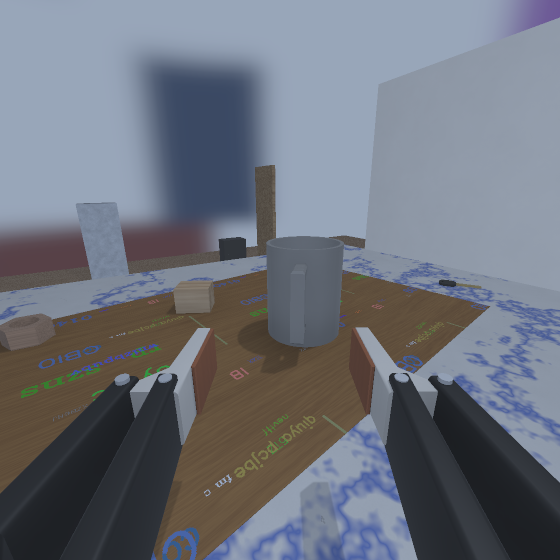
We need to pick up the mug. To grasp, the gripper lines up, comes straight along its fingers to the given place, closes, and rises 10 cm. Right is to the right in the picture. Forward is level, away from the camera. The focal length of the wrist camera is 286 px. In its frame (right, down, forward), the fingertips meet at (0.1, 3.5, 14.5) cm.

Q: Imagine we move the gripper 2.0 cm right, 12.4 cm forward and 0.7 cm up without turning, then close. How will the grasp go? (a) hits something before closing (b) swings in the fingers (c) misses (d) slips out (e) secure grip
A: e
